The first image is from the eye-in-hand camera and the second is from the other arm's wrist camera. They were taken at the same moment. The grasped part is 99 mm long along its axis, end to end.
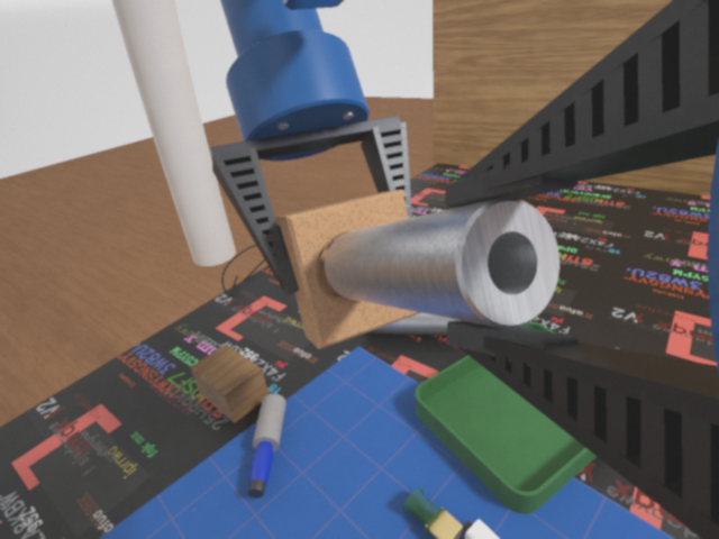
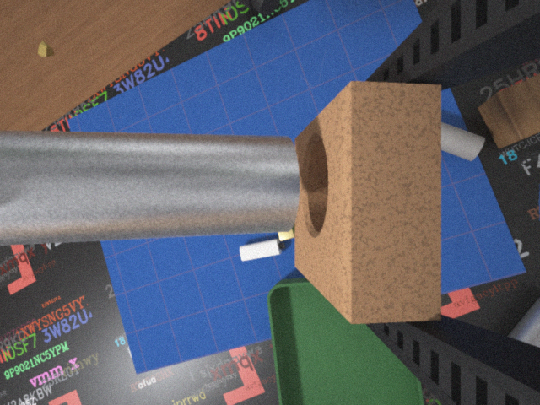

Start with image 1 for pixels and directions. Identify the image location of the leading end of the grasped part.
(357, 265)
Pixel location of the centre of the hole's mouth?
(351, 268)
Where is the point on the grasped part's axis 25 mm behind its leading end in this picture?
(381, 265)
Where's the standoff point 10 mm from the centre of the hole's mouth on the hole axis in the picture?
(359, 270)
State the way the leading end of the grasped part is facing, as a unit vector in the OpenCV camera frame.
[-0.38, 0.00, 0.93]
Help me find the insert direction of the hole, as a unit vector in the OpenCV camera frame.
[-0.38, -0.11, 0.92]
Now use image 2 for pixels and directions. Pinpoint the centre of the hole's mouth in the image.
(313, 186)
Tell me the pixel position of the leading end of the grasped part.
(285, 184)
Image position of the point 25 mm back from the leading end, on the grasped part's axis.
(208, 185)
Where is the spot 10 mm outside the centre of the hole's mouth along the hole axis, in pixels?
(284, 185)
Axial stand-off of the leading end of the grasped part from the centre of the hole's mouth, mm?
10.2 mm
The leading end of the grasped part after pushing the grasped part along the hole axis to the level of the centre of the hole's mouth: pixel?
(315, 184)
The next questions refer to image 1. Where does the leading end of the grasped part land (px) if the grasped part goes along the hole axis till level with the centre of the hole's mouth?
(349, 263)
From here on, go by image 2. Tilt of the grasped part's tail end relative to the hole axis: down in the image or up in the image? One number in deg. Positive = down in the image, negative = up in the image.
1
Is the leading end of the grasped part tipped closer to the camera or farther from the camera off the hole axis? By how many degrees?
6° farther
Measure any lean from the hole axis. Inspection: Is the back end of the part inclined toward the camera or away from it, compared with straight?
The back end is inclined 6° toward the camera.
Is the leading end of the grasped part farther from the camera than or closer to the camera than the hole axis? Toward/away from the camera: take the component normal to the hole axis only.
closer
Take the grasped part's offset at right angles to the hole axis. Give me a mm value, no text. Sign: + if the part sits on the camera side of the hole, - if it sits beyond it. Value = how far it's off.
2.7
